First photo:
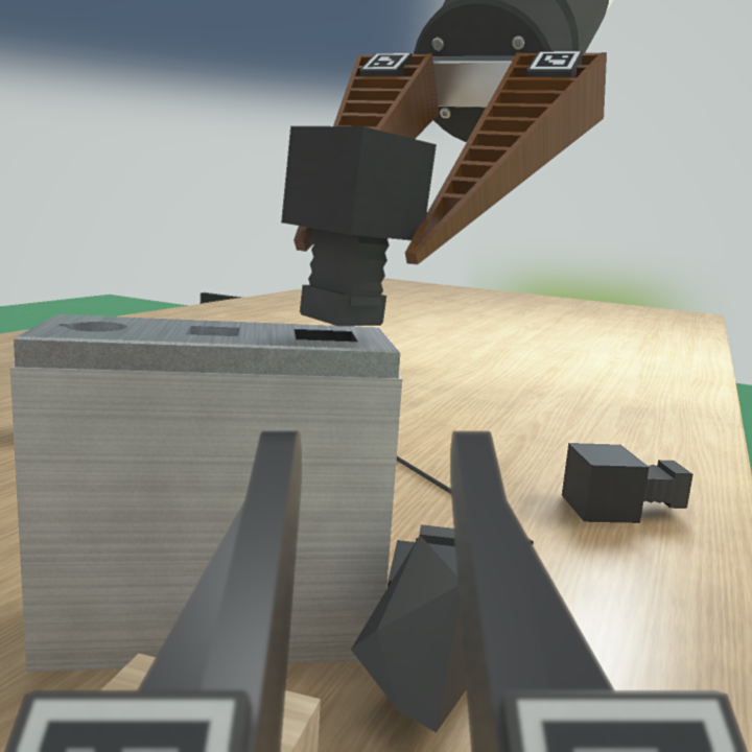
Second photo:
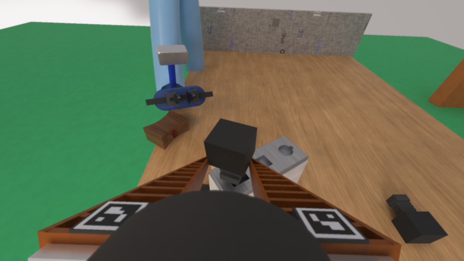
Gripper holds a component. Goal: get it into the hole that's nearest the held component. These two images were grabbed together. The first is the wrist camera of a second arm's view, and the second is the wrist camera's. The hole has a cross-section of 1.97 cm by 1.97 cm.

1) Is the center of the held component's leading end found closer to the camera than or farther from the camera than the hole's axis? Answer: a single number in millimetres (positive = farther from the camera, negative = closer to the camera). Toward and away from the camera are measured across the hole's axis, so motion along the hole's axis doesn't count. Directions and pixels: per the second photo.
-2.7

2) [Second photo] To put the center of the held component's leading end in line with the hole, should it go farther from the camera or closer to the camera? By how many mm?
Farther, 2.7 mm

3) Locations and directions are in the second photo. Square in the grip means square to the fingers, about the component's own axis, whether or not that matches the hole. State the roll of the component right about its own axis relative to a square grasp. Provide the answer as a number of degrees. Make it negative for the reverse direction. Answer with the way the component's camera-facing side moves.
-21

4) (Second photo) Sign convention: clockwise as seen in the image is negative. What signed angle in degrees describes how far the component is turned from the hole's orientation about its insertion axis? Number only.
35

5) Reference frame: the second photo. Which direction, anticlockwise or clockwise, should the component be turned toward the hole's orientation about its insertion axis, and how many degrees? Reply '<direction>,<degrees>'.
clockwise,35

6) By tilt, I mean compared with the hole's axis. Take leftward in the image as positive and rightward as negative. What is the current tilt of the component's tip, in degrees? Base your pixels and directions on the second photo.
-3°

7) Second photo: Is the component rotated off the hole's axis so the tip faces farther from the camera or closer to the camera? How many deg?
Farther, 2 degrees

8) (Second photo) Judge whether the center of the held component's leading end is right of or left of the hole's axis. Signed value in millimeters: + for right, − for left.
-4.1

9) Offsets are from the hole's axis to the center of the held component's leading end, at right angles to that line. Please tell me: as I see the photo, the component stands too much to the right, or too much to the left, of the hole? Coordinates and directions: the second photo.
Too much to the left

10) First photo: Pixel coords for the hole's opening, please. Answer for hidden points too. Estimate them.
(325, 335)

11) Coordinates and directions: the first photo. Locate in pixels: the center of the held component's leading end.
(341, 320)

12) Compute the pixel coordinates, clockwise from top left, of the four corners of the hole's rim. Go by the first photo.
(293, 328), (351, 331), (358, 342), (295, 339)

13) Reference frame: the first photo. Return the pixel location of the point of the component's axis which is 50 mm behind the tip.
(360, 161)

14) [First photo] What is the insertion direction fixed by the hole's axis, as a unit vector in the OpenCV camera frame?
[-0.06, 0.97, 0.23]

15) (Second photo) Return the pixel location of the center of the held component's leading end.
(232, 174)

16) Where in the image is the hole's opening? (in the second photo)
(236, 175)

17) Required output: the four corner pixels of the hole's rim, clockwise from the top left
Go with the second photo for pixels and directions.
(223, 173), (239, 165), (249, 178), (233, 187)

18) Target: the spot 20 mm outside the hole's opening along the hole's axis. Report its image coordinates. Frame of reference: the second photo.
(237, 163)

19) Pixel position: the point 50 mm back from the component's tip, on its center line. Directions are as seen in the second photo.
(231, 141)

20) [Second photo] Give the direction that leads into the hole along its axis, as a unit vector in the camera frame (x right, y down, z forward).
[-0.03, 0.75, 0.66]

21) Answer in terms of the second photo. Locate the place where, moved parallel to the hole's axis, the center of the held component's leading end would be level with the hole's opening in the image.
(232, 177)

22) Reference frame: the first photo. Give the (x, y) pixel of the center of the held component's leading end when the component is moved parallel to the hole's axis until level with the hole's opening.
(340, 335)
